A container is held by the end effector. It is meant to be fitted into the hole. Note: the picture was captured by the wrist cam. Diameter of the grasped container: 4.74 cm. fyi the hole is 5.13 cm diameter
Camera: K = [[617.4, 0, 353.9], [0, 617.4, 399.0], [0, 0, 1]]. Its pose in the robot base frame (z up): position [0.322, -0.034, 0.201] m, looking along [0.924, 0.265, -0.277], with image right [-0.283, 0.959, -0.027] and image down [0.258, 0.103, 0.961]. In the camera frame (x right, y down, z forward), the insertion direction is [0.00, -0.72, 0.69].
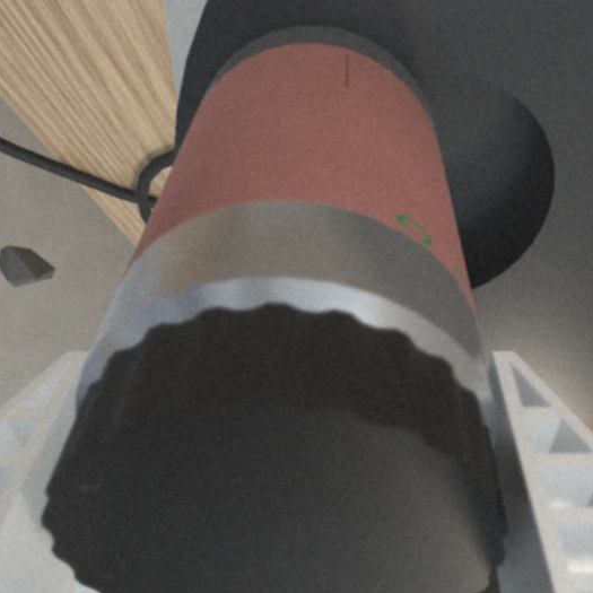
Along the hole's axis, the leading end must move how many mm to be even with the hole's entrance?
0 mm

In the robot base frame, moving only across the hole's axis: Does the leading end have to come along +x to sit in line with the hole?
Yes

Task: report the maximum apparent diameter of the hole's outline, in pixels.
248 px

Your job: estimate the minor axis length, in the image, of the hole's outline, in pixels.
219 px

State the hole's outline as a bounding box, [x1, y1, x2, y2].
[312, 74, 554, 299]

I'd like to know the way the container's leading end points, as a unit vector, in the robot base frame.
[0.46, 0.11, -0.88]

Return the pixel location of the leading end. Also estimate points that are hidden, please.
[317, 155]

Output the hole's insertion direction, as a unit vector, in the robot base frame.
[0.46, 0.11, -0.88]

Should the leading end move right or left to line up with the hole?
Right

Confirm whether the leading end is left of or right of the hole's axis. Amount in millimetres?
Left, 23 mm

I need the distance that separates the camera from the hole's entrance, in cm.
14.0 cm

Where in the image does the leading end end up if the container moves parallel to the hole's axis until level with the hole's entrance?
[317, 154]

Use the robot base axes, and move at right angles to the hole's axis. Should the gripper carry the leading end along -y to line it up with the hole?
No

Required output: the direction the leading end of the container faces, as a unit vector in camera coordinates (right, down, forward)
[0.00, -0.72, 0.69]

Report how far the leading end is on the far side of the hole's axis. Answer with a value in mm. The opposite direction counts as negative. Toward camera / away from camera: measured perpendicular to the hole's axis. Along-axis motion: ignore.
-12

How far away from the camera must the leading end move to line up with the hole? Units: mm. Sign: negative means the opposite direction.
12

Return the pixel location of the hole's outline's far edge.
[430, 299]

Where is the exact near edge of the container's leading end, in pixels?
[302, 35]

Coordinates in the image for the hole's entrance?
[431, 202]
